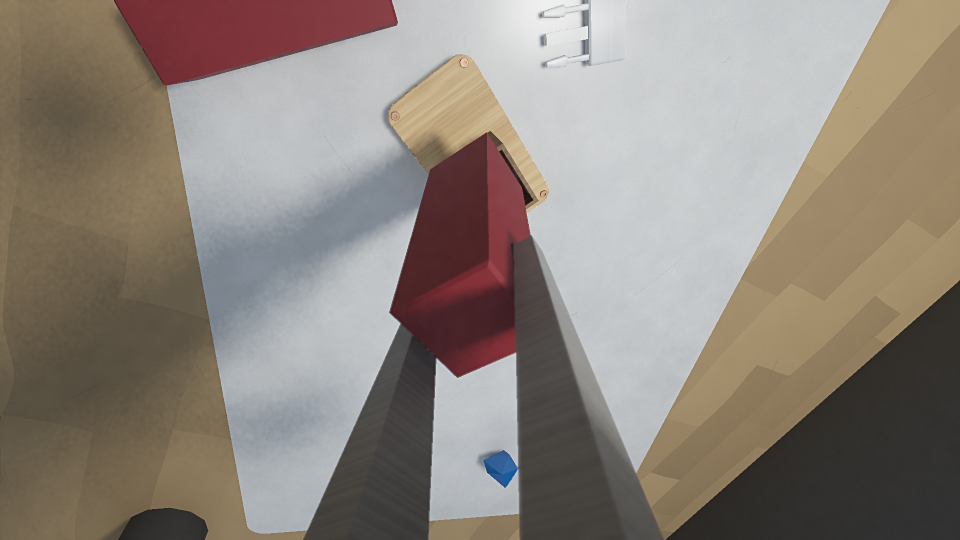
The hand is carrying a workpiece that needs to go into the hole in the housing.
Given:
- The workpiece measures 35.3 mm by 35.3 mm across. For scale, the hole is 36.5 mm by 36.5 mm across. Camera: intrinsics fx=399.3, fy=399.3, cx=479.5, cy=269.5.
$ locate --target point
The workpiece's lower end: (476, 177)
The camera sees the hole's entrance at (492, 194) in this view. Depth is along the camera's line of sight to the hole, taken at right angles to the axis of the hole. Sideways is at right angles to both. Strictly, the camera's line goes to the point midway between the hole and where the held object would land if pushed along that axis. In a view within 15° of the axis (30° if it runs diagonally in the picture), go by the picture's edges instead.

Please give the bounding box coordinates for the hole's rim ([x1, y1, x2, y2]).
[448, 149, 533, 234]
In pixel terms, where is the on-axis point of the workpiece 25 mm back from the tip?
(476, 197)
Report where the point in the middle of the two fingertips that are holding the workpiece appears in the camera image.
(474, 274)
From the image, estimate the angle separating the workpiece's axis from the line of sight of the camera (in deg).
23 deg
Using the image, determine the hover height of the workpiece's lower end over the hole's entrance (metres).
0.010 m
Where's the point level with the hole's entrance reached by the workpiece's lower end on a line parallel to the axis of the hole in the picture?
(473, 172)
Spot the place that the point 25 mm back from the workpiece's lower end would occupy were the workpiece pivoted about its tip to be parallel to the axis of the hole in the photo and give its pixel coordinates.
(485, 192)
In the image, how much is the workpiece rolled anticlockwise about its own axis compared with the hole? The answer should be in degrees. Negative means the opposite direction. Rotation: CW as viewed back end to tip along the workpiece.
0
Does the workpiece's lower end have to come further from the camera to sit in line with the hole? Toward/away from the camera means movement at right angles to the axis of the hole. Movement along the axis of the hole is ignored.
yes
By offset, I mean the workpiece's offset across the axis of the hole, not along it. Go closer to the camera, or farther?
Farther.
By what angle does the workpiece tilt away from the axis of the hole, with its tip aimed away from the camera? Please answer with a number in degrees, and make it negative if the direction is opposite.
-1
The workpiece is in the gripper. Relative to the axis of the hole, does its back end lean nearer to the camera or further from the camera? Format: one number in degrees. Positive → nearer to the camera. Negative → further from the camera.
-1
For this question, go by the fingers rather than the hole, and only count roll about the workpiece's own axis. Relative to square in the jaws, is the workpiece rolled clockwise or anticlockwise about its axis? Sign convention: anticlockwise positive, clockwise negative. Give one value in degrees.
0
